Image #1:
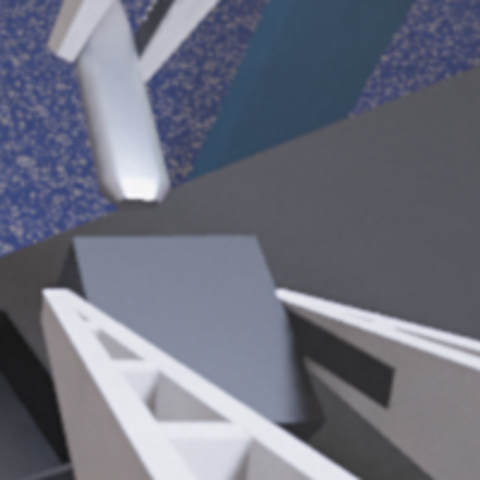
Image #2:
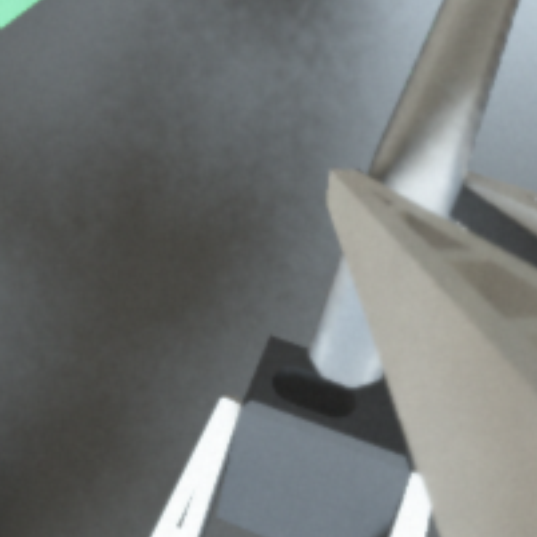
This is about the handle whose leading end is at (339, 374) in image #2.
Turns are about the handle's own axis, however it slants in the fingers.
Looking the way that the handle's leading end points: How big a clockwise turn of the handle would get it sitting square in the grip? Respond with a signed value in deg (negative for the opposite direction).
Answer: -24.9

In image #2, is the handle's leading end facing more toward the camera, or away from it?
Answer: Away

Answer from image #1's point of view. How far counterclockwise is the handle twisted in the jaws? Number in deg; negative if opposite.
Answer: 24.9

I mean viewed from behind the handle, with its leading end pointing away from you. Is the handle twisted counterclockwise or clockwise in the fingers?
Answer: Clockwise

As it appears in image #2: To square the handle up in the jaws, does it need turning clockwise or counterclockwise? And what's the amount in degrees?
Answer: 24.9° counterclockwise
